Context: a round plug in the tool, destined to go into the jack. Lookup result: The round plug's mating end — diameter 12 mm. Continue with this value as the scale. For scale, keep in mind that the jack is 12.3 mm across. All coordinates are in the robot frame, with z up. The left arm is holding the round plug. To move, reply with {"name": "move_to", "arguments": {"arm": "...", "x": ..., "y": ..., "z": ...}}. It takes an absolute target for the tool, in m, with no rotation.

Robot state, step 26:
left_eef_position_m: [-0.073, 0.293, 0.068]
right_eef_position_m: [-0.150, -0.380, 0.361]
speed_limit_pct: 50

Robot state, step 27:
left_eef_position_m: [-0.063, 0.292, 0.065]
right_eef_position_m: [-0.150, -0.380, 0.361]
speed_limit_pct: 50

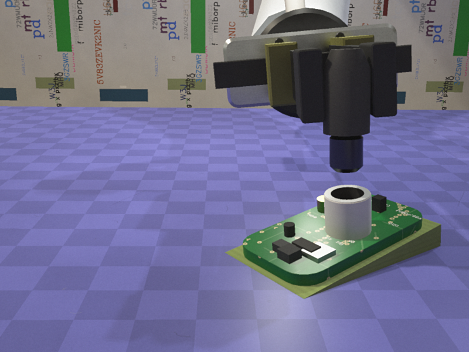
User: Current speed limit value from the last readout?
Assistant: 50%
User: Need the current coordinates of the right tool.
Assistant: [-0.150, -0.380, 0.361]
